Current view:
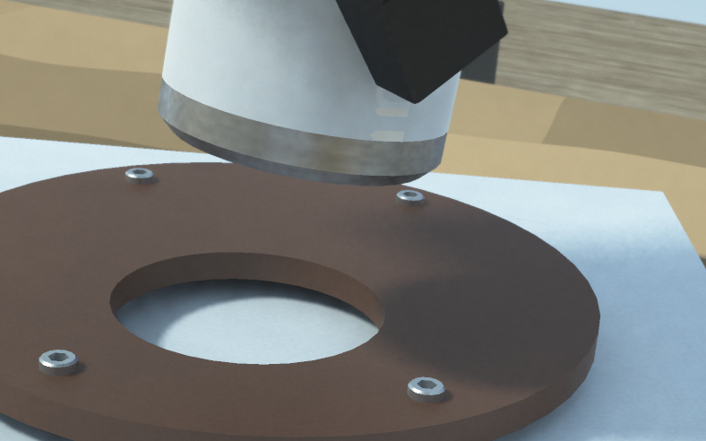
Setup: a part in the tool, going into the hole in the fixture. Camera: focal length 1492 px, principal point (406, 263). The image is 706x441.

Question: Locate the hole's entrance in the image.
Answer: (248, 303)
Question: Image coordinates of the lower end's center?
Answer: (298, 145)
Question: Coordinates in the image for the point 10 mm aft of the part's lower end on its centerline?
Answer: (311, 73)
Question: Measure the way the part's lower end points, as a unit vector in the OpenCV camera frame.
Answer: [-0.20, 0.94, 0.29]
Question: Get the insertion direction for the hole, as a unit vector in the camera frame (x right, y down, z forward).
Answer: [-0.10, 0.92, 0.37]
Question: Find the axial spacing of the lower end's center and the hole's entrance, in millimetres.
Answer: 26.5 mm
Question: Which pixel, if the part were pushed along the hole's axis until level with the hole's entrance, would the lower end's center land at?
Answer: (285, 324)
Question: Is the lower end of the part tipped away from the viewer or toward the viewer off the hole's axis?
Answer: Toward
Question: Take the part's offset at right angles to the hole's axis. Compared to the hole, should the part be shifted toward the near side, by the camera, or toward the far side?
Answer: Toward the far side, 6.5 mm.
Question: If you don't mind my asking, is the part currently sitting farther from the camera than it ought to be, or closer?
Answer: closer
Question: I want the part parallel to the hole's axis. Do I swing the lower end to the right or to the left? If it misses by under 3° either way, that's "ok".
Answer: Right
